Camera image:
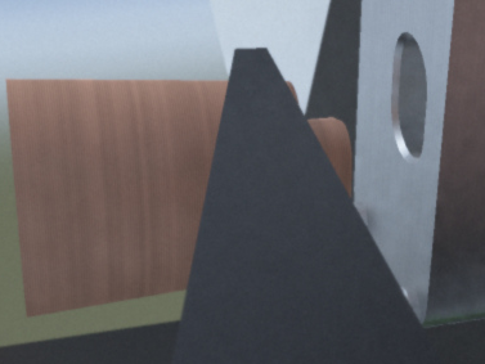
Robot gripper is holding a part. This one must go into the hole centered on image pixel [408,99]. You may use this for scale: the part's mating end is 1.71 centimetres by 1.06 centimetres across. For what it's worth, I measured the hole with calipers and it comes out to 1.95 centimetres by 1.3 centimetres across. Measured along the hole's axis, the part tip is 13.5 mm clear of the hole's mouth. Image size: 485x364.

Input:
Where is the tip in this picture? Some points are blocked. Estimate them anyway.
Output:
(340, 173)
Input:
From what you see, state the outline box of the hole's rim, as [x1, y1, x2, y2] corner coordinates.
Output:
[392, 38, 424, 158]
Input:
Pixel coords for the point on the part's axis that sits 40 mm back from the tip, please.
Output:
(72, 196)
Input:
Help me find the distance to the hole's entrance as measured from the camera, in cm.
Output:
16.8 cm
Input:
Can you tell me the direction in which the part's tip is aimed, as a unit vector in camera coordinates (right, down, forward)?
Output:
[0.98, -0.08, 0.17]
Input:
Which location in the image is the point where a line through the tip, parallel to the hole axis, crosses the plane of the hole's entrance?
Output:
(426, 162)
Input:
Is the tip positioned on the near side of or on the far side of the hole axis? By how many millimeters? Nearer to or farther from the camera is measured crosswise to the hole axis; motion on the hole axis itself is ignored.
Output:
near side, 4.8 mm
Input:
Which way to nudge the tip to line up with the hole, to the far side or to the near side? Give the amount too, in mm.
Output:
far side, 4.8 mm
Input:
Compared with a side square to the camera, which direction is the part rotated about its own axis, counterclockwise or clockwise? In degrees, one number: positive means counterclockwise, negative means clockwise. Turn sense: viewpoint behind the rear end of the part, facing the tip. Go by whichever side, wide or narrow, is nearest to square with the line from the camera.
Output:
-20
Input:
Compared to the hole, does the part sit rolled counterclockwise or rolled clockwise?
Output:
counterclockwise
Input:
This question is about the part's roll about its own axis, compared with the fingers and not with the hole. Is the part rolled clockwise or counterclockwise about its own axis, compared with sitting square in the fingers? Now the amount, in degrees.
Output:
counterclockwise, 11 deg
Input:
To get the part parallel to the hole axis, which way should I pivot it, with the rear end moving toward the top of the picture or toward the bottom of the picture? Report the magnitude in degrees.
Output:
down, 3 deg
